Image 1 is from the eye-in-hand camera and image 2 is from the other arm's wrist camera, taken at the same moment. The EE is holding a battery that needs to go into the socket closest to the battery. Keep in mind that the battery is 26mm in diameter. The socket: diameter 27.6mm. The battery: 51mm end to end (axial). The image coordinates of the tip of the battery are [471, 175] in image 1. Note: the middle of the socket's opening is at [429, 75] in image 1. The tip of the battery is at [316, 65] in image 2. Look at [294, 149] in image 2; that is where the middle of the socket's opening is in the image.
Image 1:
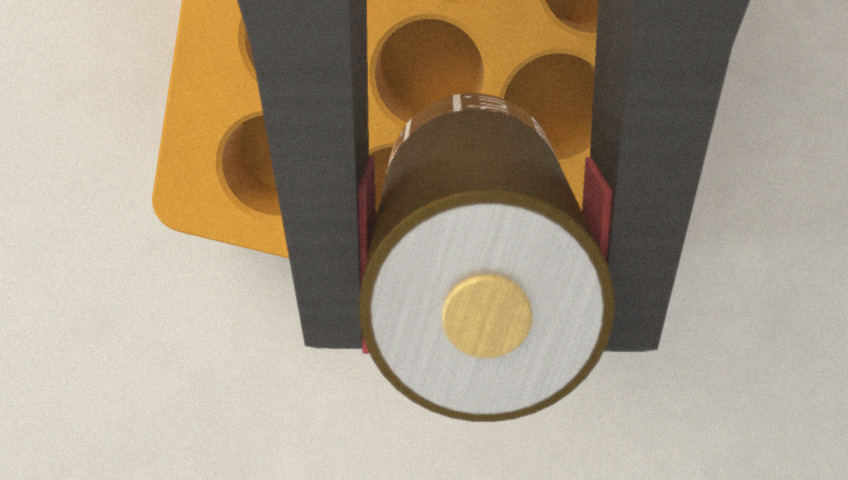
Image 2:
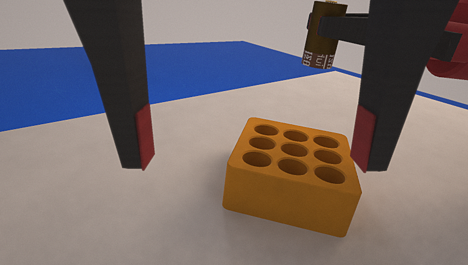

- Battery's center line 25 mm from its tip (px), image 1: [477, 230]
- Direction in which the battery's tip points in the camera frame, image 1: [0.02, -0.35, 0.94]
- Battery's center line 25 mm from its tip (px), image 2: [323, 35]
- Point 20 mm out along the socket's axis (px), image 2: [298, 131]
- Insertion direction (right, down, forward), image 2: [-0.11, 0.89, 0.44]
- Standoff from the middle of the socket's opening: 88 mm
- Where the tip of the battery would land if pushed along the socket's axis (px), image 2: [295, 152]
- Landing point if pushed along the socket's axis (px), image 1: [460, 77]

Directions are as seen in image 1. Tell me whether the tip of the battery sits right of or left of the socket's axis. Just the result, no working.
Right

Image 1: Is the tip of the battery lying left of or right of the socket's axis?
Right

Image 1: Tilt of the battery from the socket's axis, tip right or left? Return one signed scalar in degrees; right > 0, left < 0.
0

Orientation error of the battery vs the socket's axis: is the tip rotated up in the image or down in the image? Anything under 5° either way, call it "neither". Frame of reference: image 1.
neither
